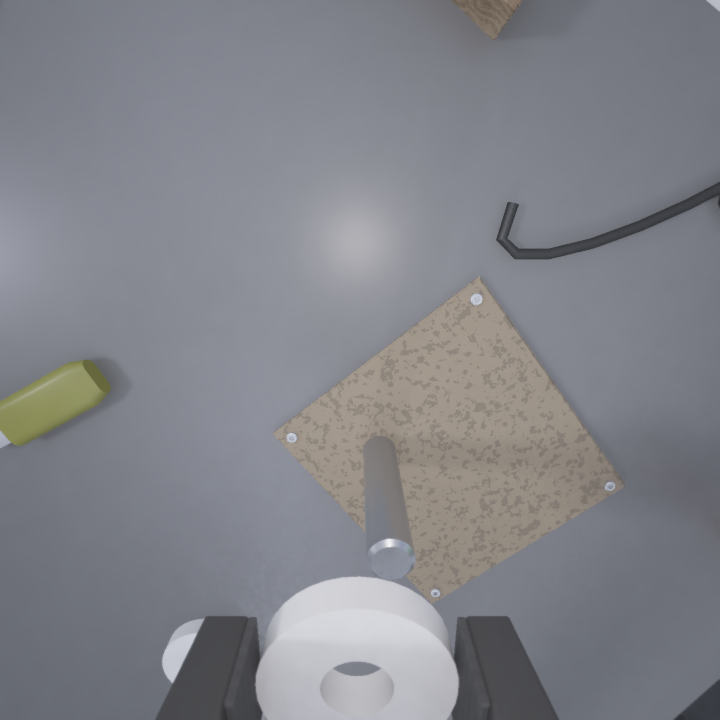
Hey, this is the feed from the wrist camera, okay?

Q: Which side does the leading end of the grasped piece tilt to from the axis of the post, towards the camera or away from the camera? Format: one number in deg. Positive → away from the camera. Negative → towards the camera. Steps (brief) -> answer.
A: If it were straight, the grasped piece would be seen about 51° from end-on
It's seen about 51° from end-on
Its tail end leans 51 - 51 = 0°
Answer: 0
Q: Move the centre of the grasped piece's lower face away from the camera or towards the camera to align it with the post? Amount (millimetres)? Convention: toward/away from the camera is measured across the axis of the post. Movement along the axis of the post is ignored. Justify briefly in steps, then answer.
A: Leading end at (357, 650), post at (391, 563)
Gap along the axis ≈ 20.6 mm
Pushed straight on, it lands at (357, 572)
Its miss has a component of 7.8 px away from the camera
Scale that way ≈ 3.27 px/mm
Offset = 7.8 / 3.27 = 2.4 mm
Answer: 2.4 mm towards
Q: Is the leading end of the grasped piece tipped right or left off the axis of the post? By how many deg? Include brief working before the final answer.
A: Leading end at (357, 650)
10 mm back along its center line: (357, 704)
If it were straight, that would be at (357, 704)
The difference has a component of 0.0 px left
At about 5.54 px/mm, that's 0.0 / 5.54 = 0.0 mm
Its tail end leans asin(0.0 / 10) = 0° that way
Answer: 0°
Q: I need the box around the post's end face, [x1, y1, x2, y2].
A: [371, 546, 411, 579]
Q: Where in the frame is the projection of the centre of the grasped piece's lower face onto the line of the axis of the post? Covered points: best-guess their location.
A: (399, 640)
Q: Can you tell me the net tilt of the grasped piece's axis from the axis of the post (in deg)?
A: 0
